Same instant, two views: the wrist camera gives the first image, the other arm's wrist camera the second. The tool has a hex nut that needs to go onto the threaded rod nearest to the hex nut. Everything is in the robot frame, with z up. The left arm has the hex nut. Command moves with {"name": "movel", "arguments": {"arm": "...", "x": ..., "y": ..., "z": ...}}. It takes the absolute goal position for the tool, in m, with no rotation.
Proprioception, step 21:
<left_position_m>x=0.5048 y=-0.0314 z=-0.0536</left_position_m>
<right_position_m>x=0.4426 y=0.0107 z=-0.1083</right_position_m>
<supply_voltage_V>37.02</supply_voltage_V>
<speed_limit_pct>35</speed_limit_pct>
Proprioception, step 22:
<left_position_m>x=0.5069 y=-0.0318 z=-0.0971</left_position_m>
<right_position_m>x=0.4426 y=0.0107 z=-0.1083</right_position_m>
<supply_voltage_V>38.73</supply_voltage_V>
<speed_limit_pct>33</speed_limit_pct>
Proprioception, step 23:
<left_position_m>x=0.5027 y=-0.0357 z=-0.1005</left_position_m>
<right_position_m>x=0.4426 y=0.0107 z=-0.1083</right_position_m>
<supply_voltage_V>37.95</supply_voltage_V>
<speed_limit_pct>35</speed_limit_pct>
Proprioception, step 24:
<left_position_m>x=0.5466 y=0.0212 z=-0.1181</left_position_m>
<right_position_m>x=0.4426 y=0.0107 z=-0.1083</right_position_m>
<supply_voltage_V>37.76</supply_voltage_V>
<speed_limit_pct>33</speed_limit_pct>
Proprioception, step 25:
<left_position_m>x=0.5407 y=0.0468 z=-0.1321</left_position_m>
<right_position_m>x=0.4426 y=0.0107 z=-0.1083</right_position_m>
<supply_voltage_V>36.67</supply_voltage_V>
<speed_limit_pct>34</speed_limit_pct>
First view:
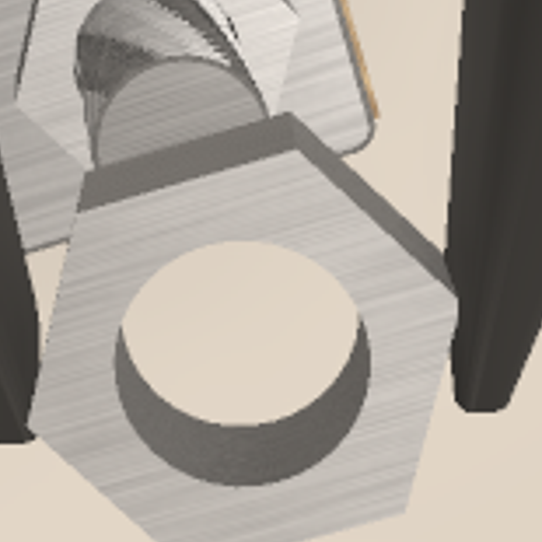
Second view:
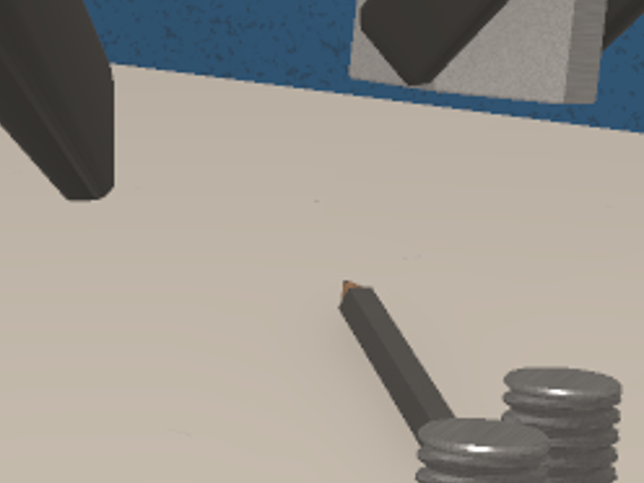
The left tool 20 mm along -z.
{"name": "movel", "arguments": {"arm": "left", "x": 0.5407, "y": 0.0468, "z": -0.1521}}
